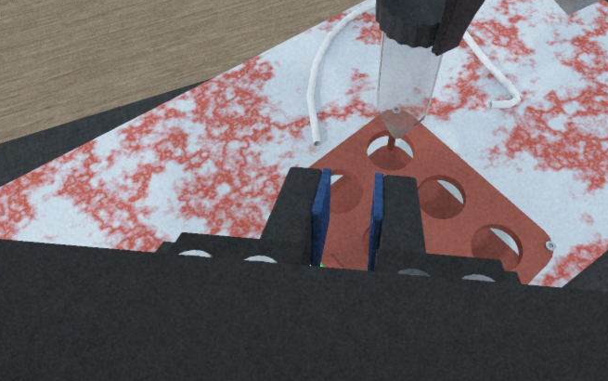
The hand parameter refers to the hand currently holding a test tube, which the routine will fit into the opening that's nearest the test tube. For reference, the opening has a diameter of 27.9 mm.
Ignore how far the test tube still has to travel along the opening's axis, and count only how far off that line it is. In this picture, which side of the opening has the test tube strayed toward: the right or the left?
It has strayed toward the right.
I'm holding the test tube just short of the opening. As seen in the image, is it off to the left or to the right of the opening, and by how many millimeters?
To the right, 2.2 mm
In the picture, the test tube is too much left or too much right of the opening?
Too much right
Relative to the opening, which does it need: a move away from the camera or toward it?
toward
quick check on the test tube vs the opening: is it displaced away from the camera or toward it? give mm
away from the camera, 3.8 mm
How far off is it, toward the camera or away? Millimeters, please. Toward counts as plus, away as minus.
-3.8 mm
